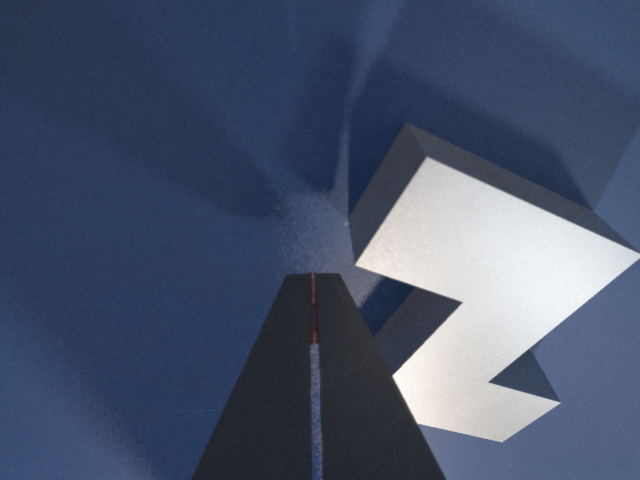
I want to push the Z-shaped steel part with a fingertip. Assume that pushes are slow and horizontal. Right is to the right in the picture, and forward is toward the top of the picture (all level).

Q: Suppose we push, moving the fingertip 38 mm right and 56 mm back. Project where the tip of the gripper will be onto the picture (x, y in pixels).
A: (428, 400)

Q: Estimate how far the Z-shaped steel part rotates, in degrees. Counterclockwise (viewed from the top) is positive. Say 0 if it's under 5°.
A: 28

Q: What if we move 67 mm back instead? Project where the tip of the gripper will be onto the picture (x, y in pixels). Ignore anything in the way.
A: (315, 421)

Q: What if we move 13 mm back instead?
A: (313, 316)

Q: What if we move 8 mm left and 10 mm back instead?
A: (282, 310)
